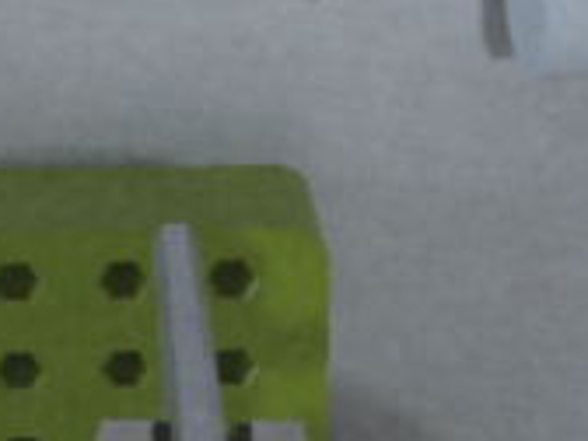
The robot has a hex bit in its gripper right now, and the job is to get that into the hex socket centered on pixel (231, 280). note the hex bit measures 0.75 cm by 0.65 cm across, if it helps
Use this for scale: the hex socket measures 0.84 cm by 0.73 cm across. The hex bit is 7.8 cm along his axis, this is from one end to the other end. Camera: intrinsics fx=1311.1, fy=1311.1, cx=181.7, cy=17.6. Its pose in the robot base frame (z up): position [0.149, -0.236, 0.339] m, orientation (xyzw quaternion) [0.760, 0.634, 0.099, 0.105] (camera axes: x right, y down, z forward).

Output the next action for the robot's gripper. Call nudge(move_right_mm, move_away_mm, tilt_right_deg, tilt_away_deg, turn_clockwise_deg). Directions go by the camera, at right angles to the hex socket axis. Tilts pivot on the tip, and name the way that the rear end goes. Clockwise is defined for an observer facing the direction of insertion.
nudge(9.2, 14.5, -2, 1, 0)
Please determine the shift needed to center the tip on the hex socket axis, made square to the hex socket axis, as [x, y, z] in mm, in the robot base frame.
[15.4, 7.6, 0.0]
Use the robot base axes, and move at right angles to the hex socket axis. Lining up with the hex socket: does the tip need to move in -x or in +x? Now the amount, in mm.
+x, 15 mm
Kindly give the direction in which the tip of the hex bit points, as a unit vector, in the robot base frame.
[0.02, -0.04, -1.00]
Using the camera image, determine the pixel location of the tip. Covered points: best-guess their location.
[175, 241]
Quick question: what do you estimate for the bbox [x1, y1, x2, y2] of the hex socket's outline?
[209, 262, 254, 299]
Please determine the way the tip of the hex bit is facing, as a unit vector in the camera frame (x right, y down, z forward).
[-0.05, -0.26, 0.96]
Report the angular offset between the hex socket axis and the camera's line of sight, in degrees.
28°
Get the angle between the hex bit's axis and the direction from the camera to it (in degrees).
25°
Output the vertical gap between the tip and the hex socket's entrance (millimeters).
13 mm
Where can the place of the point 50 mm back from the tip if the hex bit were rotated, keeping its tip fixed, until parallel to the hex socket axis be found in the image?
[179, 416]
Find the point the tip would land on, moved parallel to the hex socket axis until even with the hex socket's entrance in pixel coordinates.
[174, 209]
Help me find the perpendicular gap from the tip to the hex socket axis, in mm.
17 mm
